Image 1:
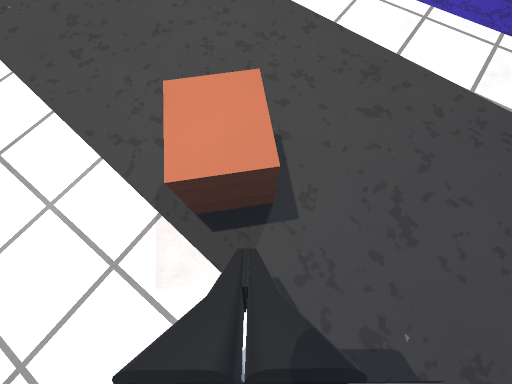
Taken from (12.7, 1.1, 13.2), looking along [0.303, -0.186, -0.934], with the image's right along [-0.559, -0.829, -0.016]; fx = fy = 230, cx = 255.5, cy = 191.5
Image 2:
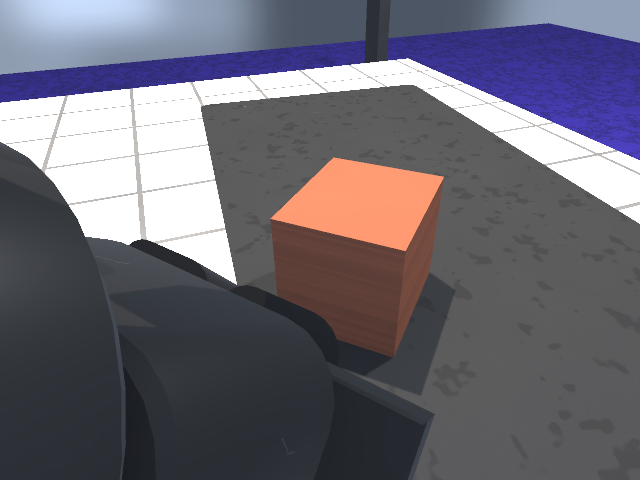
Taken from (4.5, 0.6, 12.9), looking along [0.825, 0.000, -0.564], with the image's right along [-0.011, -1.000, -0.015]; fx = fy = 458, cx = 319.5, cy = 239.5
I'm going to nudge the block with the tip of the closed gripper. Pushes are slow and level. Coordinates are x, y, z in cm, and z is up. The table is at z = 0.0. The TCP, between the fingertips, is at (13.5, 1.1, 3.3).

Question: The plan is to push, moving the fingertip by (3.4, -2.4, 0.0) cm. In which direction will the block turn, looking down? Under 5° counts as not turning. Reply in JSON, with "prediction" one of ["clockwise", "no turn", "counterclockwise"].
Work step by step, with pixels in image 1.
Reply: The push goes from (247, 260) to (251, 169).
In image 1, it goes mostly up.
The center of mass is at (224, 148). Projected to the push's height, it's at (221, 138).
The push's line passes right of the center of mass.
Pushing up, right of the center of mass, turns it counterclockwise.
Answer: {"prediction": "counterclockwise"}

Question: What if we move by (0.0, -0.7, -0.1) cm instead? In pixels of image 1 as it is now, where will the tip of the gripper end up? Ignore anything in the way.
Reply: (262, 250)

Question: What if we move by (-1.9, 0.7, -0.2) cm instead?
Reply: (260, 313)

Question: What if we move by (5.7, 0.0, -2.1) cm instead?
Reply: (195, 177)

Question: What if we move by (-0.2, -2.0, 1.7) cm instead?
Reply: (295, 229)

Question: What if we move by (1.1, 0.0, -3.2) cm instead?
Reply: (239, 247)

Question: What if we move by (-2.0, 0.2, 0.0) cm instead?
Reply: (270, 308)
